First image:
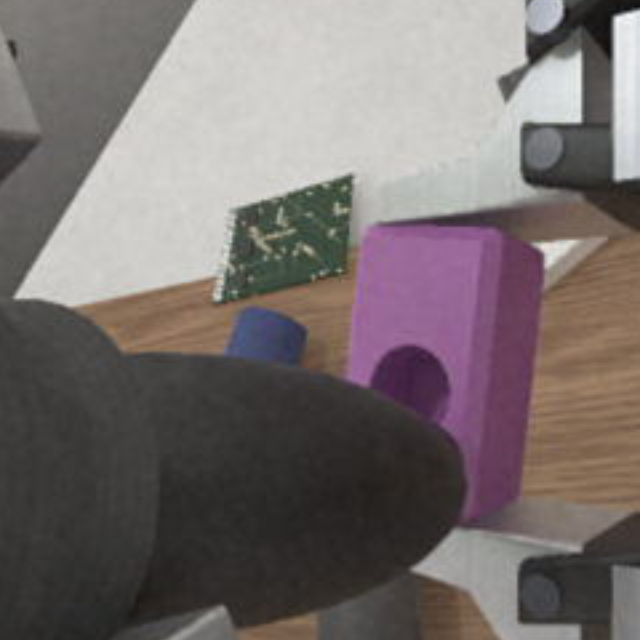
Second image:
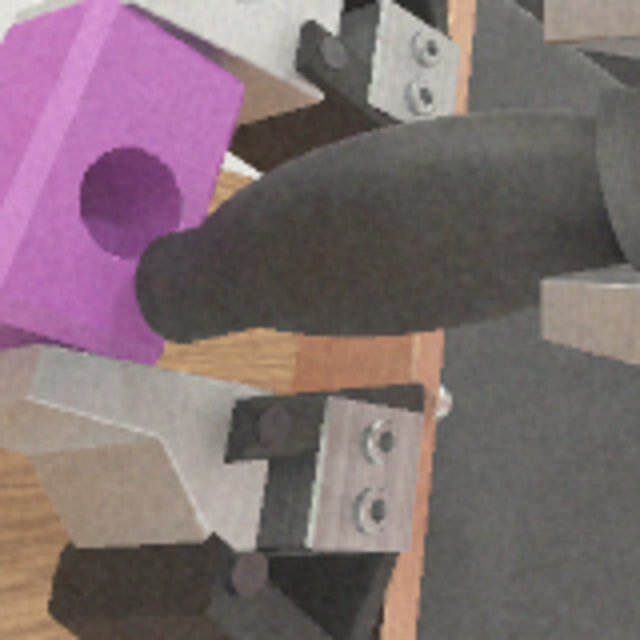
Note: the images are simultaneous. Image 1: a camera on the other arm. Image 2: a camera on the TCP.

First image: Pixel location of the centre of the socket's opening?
[408, 393]
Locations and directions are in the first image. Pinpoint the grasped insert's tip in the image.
[418, 470]
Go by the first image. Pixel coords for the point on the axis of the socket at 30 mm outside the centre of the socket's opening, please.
[216, 403]
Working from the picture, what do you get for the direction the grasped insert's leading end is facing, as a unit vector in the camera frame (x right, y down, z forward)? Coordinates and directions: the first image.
[0.30, 0.15, 0.94]
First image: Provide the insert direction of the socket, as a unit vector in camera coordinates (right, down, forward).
[0.46, 0.03, 0.89]
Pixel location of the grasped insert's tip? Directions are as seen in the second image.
[175, 288]
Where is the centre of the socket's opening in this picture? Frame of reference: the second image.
[134, 203]
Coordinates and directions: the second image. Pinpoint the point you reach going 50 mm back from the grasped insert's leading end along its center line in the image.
[623, 185]
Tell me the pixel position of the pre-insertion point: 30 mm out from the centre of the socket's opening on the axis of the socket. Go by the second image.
[353, 154]
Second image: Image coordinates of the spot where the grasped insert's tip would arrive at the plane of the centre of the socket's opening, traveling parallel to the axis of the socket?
[150, 293]
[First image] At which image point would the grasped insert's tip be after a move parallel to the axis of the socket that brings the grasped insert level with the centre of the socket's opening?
[435, 466]
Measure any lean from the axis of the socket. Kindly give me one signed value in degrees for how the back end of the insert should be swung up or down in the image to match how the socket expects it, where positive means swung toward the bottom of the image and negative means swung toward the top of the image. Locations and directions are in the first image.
+5°
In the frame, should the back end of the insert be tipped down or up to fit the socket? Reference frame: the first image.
down
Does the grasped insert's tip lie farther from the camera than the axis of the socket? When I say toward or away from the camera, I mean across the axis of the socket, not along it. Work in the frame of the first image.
No
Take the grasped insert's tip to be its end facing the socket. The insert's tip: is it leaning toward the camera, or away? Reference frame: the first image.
away
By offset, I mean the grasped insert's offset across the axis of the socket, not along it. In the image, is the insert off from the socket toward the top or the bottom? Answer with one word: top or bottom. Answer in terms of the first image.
bottom
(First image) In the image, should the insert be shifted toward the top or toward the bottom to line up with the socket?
Toward the top
